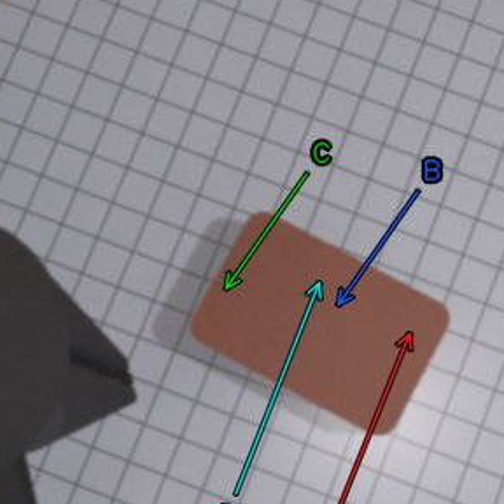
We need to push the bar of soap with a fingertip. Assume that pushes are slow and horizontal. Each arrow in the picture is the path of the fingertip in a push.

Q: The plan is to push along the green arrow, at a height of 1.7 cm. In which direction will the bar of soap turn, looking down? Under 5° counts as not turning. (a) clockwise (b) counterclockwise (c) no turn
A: b
